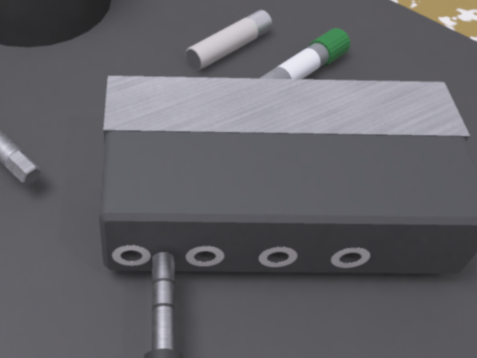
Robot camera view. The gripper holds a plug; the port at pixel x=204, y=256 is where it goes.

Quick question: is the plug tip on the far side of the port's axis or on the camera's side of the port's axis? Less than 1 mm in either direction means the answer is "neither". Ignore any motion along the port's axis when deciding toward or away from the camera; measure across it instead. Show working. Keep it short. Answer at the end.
Tip at (163, 255), port at (204, 256)
Gap along the axis ≈ 1.0 mm
Pushed straight in, it lands at (163, 252)
Its miss has a component of 5.5 px towards the camera
Scale that way ≈ 1.75 px/mm
Offset = 5.5 / 1.75 = 3.1 mm
Final answer: Camera's side
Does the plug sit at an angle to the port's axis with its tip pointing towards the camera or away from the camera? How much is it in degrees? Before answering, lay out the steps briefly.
If it were straight, the plug would be seen about 59° from end-on
It's seen about 59° from end-on
Its back end leans 59 - 59 = 0°
Final answer: 0 deg
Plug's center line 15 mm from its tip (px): (163, 302)
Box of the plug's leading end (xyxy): [155, 251, 170, 259]
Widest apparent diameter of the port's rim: 22 px
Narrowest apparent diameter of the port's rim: 11 px
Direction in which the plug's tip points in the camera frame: [0.00, -0.76, 0.65]
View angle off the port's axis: 60 deg
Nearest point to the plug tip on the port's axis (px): (205, 259)
